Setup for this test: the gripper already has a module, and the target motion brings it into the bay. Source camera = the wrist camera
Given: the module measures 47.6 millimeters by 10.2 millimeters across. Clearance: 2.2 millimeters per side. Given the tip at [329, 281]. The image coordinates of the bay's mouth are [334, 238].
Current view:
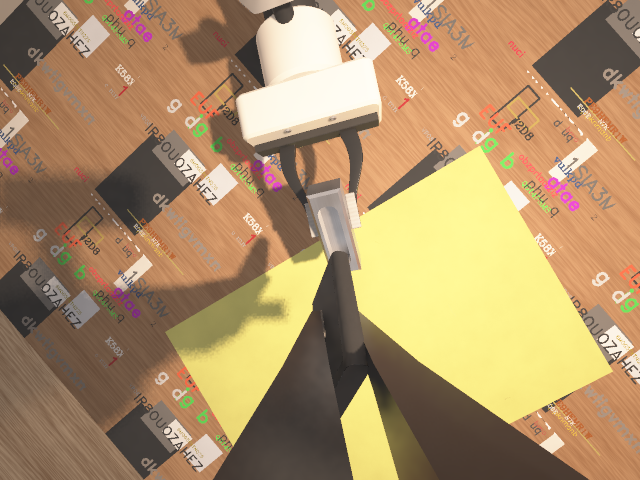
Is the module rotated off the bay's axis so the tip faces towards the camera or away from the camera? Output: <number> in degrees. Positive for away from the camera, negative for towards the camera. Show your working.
If it were straight, the module would be seen about 37° from end-on
It's seen about 43° from end-on
Its back end leans 43 - 37 = 6° away from the camera, so its tip points towards the camera
Final answer: -6
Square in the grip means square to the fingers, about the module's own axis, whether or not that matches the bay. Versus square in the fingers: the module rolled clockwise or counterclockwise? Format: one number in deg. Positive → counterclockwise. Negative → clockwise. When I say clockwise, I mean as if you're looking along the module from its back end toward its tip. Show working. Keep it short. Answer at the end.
Across its tip, its midline runs from [321, 279] to [337, 282]
Square in the fingers, that would run from [320, 281] to [337, 281]
So it's rolled about 15° clockwise
Final answer: -15
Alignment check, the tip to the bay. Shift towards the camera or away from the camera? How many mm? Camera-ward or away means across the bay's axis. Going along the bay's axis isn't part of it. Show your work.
Tip at [329, 281], bay at [334, 238]
Gap along the axis ≈ 51.3 mm
Pushed straight in, it lands at [331, 239]
Its miss has a component of 1.0 px away from the camera
Scale that way ≈ 1.17 px/mm
Offset = 1.0 / 1.17 = 0.9 mm
Final answer: towards, 0.9 mm
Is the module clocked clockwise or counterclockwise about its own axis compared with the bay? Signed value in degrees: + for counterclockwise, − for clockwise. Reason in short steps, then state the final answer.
Across its tip, its midline runs from [321, 279] to [337, 282]
Matched to the bay, that would run from [321, 283] to [337, 279]
So it's rolled about 32° clockwise
Final answer: -32
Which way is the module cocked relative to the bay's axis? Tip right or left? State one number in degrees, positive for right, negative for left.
-7
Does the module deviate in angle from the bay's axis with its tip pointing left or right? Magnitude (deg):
left, 7 degrees
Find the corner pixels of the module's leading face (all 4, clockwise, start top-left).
[332, 249], [349, 252], [325, 309], [310, 306]
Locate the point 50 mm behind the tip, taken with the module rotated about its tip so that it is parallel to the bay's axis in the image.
[325, 345]
